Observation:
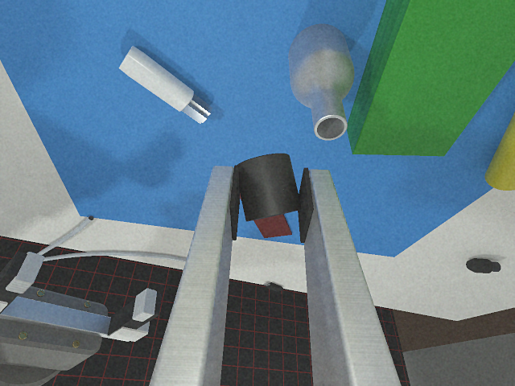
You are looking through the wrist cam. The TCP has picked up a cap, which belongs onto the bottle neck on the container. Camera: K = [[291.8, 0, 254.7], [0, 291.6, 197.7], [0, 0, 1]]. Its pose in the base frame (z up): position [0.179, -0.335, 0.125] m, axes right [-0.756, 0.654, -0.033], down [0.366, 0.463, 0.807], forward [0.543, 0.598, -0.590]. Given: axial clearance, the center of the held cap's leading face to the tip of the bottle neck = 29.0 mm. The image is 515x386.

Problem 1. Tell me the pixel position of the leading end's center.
[261, 161]

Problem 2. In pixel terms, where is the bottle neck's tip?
[330, 128]

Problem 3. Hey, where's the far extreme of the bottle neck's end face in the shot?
[330, 140]

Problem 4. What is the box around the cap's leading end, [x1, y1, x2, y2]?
[234, 152, 289, 169]

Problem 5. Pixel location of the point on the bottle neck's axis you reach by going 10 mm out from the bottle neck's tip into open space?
[333, 145]

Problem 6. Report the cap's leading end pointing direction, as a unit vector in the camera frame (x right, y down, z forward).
[-0.21, -0.97, 0.09]

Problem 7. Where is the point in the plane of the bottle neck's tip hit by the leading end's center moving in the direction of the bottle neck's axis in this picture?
[263, 109]

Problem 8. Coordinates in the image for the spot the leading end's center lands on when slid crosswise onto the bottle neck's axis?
[340, 181]

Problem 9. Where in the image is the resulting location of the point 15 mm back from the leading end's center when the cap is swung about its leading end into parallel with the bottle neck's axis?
[261, 196]

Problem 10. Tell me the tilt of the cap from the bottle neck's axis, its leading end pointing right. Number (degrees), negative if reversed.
-8

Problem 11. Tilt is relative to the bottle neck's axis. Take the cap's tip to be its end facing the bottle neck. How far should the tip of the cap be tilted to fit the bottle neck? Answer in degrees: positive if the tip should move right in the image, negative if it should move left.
+8°

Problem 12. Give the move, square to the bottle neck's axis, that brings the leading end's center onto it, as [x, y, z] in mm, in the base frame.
[-15.8, 25.9, 0.0]

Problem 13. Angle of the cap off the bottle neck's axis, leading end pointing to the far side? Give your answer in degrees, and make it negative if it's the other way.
-33

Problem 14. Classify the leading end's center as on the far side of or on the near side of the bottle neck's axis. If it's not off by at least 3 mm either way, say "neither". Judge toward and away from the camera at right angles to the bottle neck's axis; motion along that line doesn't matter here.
Near side

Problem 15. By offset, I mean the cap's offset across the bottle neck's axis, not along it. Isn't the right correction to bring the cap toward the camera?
No

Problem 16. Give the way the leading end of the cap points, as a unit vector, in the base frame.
[-0.14, -0.53, -0.83]

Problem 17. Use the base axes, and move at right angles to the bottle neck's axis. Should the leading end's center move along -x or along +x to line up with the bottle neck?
-x

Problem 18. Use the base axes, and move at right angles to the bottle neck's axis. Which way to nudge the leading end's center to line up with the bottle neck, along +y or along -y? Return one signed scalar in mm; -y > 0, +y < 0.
-26

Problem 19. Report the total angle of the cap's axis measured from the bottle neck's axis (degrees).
34°
